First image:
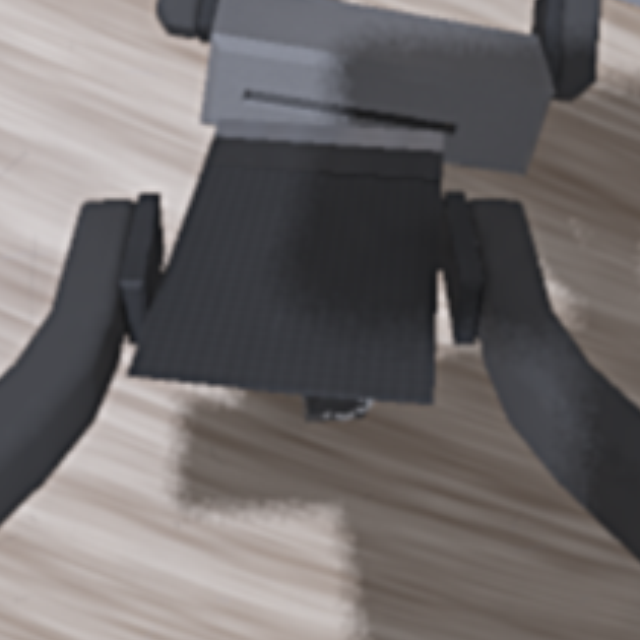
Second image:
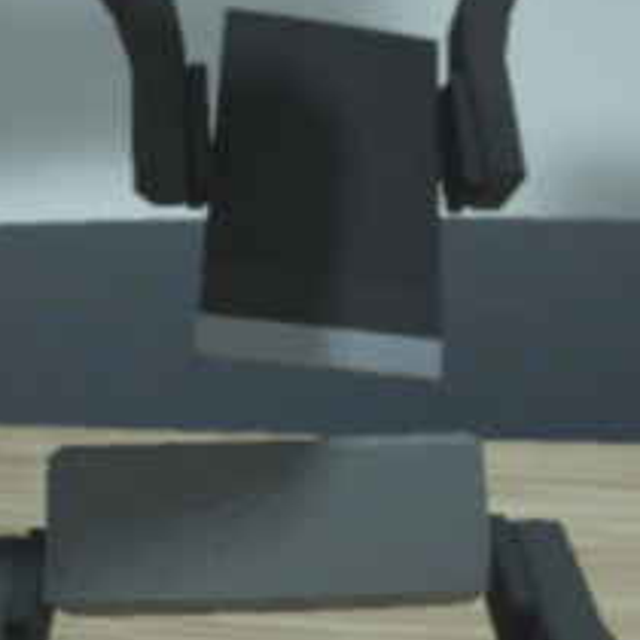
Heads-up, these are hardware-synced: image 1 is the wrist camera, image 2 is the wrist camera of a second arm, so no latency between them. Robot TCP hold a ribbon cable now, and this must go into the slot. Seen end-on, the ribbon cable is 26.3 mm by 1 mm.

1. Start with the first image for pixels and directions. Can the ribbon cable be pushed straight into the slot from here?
No. Swing the ribbon cable's rear end 5° right and 2° away from the camera, pivoting on its tip. Twist it 10° clockwise, as seen from its rear end. Shift the ribbon cable 2.4 mm right and 3.4 mm away from the camera. Then push it straight in.
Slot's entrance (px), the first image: [351, 113]
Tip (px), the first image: [330, 129]
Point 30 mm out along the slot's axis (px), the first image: [349, 271]
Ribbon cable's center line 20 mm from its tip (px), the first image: [310, 230]
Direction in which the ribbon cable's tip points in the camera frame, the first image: [0.14, -0.48, 0.87]
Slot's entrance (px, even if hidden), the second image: [293, 453]
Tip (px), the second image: [319, 364]
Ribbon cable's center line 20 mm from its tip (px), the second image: [327, 193]
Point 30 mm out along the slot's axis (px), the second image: [283, 198]
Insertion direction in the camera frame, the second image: [0.03, 0.95, -0.30]
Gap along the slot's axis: 8.7 mm
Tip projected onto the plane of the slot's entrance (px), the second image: [323, 445]
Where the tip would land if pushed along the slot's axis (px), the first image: [331, 90]
